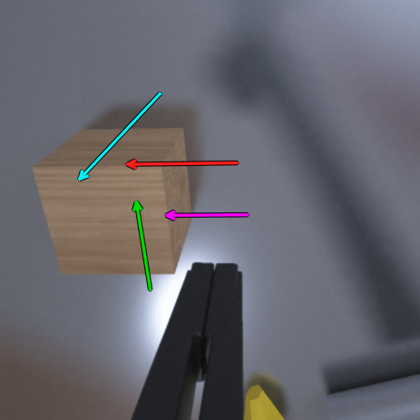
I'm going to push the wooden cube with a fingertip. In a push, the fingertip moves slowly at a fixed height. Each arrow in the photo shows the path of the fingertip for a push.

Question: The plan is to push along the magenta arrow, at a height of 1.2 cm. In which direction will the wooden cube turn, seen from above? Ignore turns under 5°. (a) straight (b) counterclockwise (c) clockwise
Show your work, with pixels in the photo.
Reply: The push goes from (247, 214) to (166, 215).
In the photo, it goes mostly left.
The center of mass is at (125, 197). Projected to the push's height, it's at (132, 186).
The push's line passes below the center of mass.
Pushing left, below the center of mass, turns it clockwise.
Answer: c
